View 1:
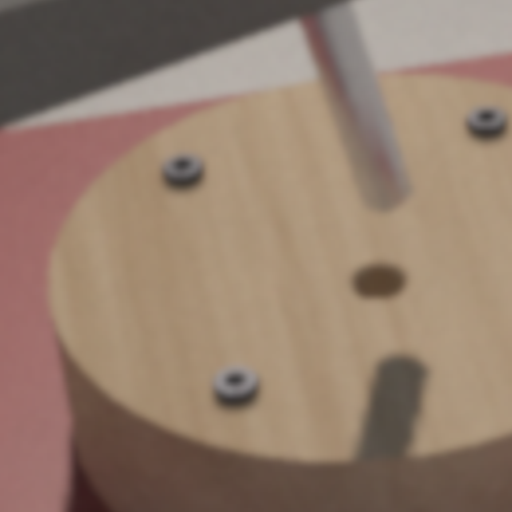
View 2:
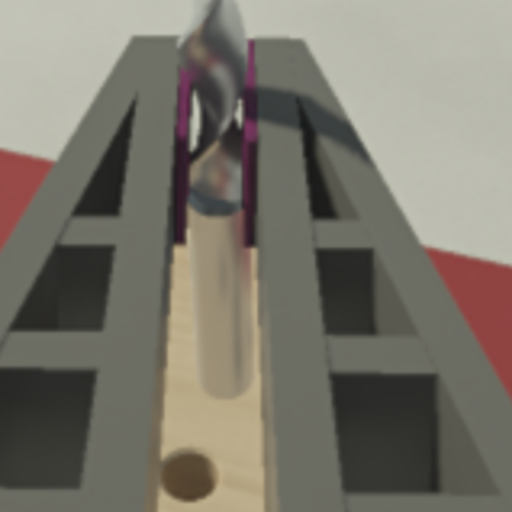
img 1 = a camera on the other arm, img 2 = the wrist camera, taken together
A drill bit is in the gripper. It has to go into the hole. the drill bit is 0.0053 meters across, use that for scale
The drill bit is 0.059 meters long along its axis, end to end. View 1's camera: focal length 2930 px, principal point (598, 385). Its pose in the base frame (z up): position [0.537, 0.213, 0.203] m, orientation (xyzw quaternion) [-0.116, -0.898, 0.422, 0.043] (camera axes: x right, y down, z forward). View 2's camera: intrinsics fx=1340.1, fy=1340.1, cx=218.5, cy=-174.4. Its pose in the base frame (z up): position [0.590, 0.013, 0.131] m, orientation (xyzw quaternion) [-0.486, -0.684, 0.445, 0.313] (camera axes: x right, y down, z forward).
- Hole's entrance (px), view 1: (378, 280)
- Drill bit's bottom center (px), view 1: (388, 197)
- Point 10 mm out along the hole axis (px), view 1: (372, 200)
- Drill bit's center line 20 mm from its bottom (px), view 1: (334, 38)
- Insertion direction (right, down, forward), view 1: [0.02, 0.77, 0.64]
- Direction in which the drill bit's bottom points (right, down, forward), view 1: [0.20, 0.69, 0.69]
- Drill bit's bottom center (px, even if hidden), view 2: (225, 376)
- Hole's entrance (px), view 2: (190, 474)
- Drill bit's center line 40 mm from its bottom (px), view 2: (212, 66)
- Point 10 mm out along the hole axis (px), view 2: (188, 396)
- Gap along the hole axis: 12.4 mm
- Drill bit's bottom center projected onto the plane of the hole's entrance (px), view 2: (225, 473)
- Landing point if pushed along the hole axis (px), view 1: (396, 297)
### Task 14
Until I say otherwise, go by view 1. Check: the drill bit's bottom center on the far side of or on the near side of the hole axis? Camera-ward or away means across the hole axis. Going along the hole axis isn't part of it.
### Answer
Near side
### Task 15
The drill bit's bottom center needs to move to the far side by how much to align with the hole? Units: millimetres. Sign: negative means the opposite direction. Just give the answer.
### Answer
3.0
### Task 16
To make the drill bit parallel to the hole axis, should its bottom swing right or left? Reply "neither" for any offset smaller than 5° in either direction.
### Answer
Left
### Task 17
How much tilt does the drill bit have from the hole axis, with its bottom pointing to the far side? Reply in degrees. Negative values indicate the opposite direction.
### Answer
4
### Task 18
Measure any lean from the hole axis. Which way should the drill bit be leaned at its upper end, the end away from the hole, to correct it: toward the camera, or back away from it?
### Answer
Back away from it
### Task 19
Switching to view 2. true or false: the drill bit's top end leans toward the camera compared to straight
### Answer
true
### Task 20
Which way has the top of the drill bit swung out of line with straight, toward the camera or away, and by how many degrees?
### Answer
Toward the camera, 12°
